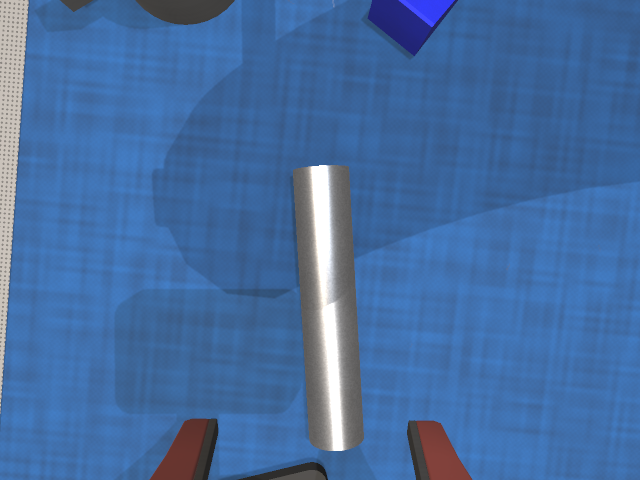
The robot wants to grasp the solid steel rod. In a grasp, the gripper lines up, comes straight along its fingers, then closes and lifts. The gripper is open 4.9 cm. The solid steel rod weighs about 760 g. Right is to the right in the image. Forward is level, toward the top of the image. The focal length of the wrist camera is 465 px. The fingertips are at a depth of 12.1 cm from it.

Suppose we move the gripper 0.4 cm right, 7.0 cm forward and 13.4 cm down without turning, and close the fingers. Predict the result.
It swings in the fingers, since they grip too far from its center of mass.

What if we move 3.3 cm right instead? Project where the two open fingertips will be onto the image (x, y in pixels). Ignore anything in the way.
(345, 423) and (533, 425)

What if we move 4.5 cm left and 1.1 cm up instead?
(14, 446) and (224, 447)

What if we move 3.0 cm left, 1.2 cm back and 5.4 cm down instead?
(168, 393) and (299, 394)

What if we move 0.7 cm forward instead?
(218, 396) and (407, 398)

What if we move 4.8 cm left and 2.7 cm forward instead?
(28, 319) and (220, 321)

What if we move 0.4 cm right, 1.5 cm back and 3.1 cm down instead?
(252, 427) and (401, 428)

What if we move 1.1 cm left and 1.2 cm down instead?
(188, 405) and (360, 406)
